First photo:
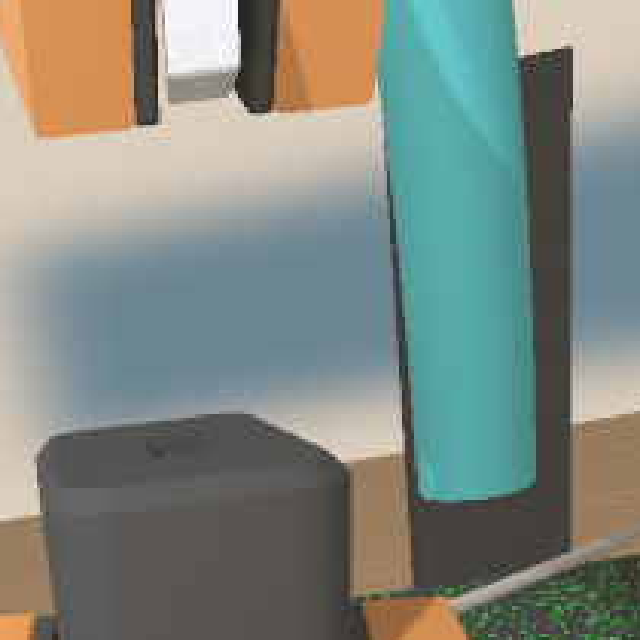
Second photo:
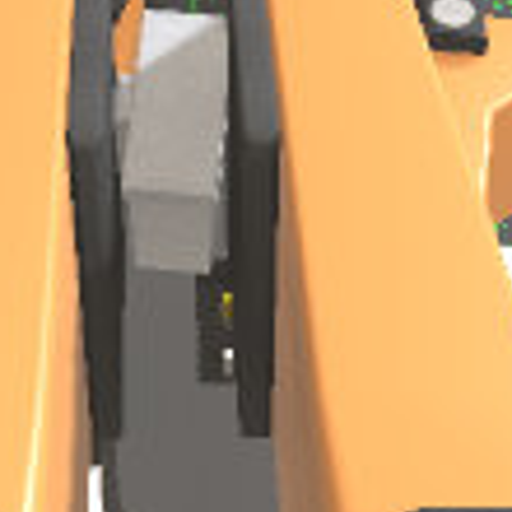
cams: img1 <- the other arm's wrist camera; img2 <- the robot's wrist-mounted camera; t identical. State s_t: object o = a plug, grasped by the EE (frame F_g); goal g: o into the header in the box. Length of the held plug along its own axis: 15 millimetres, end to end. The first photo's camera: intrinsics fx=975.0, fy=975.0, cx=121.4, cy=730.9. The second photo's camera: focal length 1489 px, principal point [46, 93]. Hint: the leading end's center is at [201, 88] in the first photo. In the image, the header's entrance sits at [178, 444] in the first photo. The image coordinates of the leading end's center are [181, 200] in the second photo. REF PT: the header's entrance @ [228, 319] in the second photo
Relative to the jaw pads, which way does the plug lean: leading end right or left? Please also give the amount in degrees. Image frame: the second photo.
0°

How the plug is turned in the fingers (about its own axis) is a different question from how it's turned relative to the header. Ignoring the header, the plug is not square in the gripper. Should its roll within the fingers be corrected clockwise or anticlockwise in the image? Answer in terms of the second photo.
Anticlockwise

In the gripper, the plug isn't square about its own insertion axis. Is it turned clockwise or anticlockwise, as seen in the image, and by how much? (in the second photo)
clockwise, 8°

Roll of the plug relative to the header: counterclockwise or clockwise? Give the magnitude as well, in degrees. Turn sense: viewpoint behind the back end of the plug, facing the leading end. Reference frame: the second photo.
Clockwise, 8°

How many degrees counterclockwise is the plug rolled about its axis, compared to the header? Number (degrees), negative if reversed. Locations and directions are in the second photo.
-8

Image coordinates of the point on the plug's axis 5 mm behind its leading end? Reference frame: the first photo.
[196, 7]

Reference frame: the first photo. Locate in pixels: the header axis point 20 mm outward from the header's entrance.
[157, 177]

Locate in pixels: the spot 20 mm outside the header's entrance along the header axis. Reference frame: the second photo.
[234, 231]

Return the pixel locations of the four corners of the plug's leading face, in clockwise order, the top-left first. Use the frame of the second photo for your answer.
[153, 128], [224, 135], [209, 275], [135, 267]

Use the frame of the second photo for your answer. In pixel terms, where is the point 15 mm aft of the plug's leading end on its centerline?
[179, 102]

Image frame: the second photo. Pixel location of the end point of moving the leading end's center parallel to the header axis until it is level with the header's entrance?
[183, 317]

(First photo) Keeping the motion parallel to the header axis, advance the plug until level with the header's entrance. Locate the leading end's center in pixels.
[222, 439]

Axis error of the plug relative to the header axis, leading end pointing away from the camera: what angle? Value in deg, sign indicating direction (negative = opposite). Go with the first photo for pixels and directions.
0
